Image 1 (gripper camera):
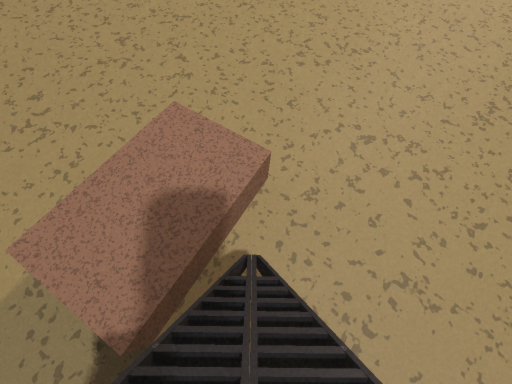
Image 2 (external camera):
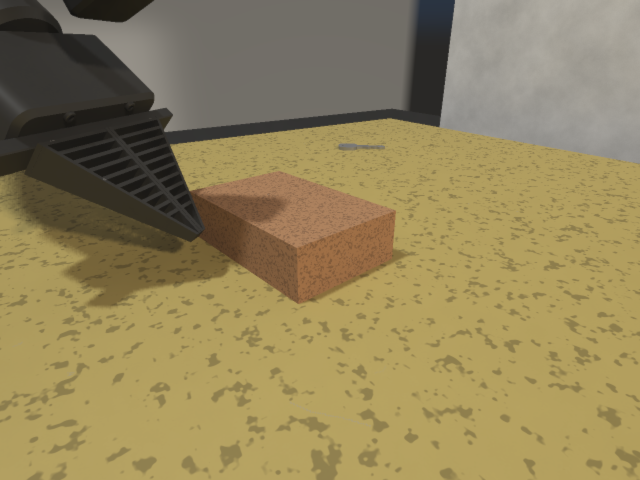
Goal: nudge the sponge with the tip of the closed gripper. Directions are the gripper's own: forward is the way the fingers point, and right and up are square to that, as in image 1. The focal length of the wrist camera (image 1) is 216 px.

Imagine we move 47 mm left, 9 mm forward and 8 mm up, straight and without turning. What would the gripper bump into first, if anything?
The sponge

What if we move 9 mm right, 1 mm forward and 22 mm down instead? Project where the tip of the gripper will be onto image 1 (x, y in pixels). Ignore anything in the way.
(270, 299)

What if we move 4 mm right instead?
(260, 260)

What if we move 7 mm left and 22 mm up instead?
(234, 211)

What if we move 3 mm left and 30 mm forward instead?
(247, 224)

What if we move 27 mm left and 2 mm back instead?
(183, 262)
